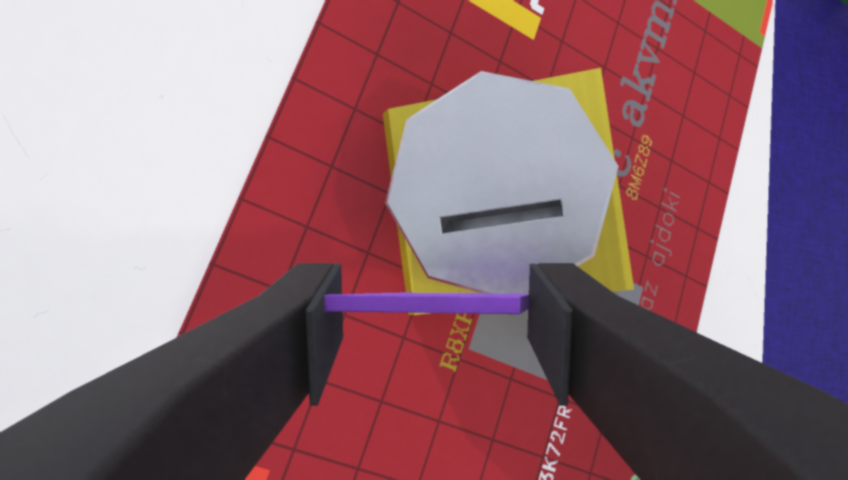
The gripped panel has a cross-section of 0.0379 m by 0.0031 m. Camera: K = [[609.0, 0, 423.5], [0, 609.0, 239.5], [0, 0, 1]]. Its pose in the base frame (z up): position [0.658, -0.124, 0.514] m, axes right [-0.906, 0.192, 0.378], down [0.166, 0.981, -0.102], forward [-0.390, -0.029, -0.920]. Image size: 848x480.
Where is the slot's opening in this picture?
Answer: (500, 216)
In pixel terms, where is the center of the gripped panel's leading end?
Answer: (467, 298)
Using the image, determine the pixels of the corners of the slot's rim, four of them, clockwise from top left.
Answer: (439, 217), (561, 199), (563, 215), (441, 233)
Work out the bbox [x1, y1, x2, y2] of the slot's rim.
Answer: [439, 199, 563, 233]
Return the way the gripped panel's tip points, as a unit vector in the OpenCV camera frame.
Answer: [0.22, 0.08, 0.97]
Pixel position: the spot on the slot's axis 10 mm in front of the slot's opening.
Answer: (497, 214)
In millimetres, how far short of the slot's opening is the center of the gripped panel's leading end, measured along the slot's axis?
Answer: Can't tell exactly from nearly end-on: about 13 to 34 mm. A look from the side would help.
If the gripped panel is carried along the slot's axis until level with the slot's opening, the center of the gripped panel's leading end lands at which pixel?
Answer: (480, 292)
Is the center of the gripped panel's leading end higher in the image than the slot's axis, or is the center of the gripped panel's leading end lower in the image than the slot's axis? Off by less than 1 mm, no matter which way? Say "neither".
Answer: Lower
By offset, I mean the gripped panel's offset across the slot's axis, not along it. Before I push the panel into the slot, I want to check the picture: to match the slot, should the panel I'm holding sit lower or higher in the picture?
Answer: higher
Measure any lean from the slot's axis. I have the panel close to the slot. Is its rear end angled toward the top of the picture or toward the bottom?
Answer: Top
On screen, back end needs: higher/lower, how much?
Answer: Lower, 3°
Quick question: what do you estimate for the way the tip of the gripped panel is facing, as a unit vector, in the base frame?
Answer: [-0.57, 0.09, -0.82]
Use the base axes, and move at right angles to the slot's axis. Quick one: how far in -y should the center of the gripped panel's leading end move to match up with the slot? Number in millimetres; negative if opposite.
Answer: 23.4
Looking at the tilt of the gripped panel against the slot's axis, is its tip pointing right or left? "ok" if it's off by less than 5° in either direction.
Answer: ok
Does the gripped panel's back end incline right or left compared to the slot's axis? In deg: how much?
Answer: 0°
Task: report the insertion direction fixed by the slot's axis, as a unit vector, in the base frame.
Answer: [-0.57, 0.04, -0.82]
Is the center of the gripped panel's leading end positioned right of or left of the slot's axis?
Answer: Left
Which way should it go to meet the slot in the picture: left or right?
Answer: Right
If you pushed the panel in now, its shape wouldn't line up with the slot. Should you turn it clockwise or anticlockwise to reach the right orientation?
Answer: Turn it anticlockwise.
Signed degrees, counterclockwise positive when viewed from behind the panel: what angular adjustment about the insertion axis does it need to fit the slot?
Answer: +7
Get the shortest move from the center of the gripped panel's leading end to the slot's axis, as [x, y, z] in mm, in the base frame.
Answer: [-9.8, -23.4, 5.8]
